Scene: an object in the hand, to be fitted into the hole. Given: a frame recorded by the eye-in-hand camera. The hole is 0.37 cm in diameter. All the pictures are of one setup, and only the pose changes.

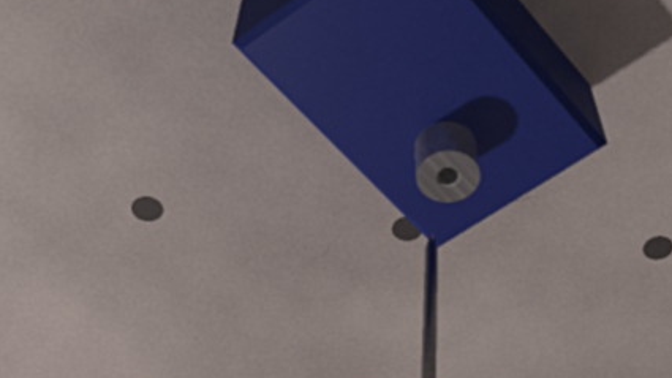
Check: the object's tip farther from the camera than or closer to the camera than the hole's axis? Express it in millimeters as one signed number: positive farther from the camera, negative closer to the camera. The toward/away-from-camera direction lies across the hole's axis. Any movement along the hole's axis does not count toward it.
-1.6
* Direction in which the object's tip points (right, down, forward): [0.03, -0.47, 0.88]

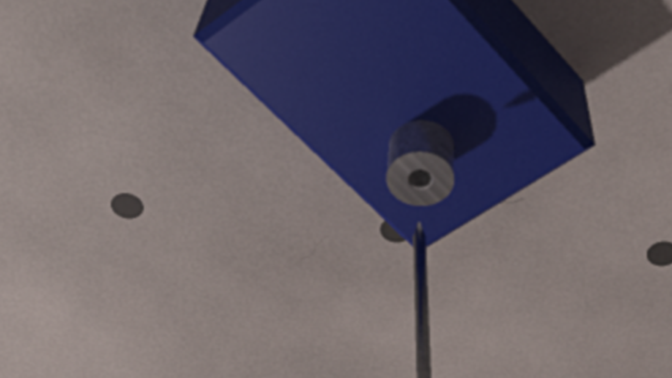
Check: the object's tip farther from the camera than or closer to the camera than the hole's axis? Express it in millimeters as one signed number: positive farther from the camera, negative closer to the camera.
2.2
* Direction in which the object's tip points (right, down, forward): [-0.02, -0.55, 0.84]

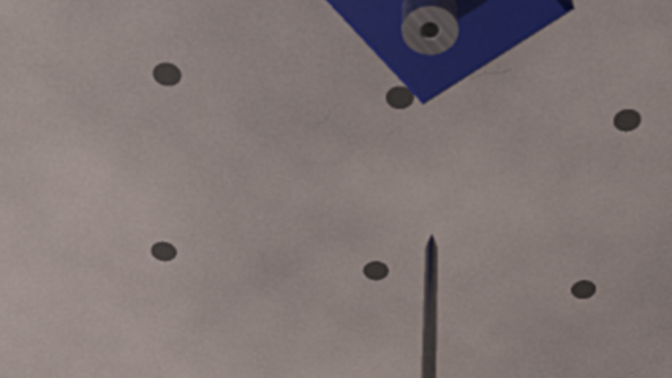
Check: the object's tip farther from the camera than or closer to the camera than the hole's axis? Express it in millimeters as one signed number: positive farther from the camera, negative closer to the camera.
6.9
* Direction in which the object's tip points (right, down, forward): [0.03, -0.47, 0.88]

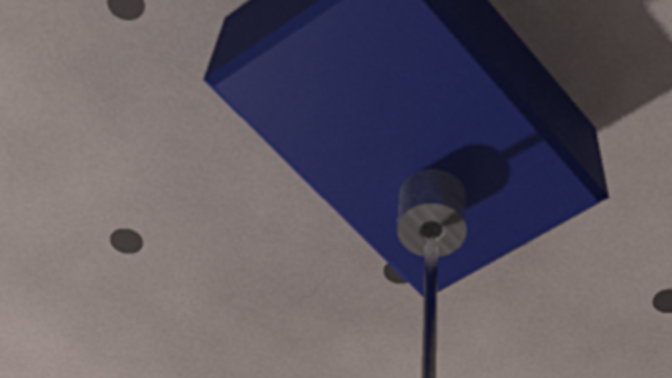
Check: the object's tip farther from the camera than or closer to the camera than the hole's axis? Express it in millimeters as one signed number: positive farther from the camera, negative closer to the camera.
0.0
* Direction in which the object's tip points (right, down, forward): [0.03, -0.47, 0.88]

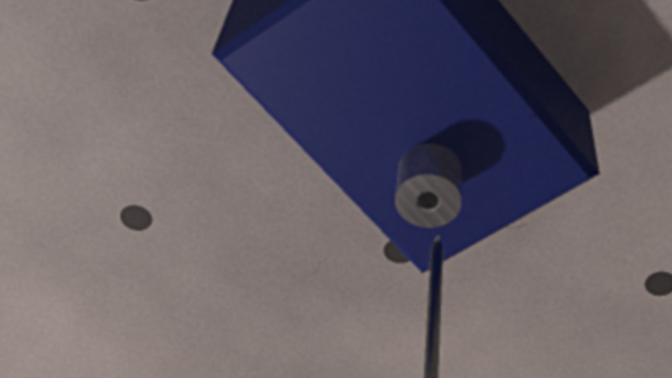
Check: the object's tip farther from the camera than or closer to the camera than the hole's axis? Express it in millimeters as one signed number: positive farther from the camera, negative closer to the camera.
-0.5
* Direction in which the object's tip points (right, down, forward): [0.05, -0.47, 0.88]

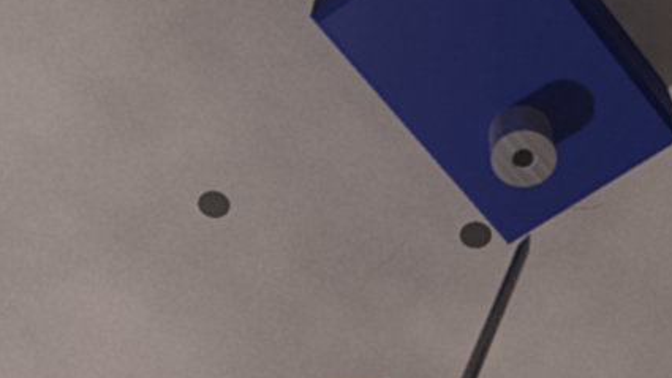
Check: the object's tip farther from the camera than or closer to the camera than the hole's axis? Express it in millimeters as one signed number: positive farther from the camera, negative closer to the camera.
2.5
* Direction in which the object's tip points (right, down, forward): [0.37, -0.51, 0.78]

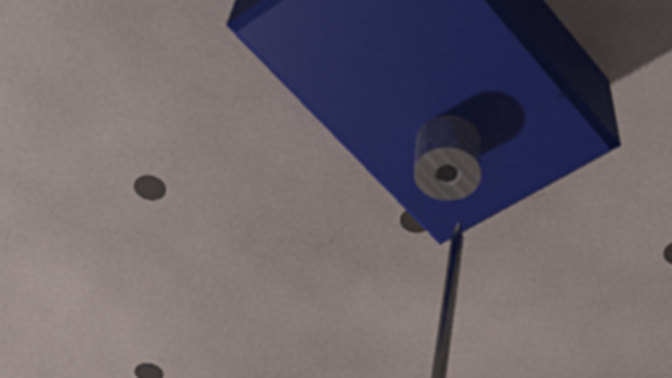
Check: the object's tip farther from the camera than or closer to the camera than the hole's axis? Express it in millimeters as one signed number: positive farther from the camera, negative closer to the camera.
1.6
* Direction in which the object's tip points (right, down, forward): [0.13, -0.55, 0.82]

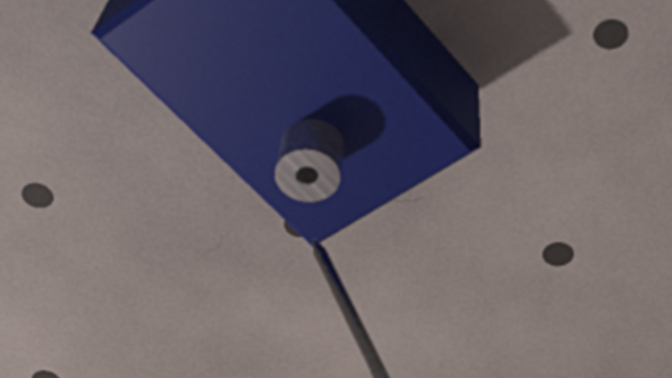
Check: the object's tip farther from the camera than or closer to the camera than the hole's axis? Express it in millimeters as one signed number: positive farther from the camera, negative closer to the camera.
-0.8
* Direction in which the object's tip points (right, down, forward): [-0.39, -0.47, 0.79]
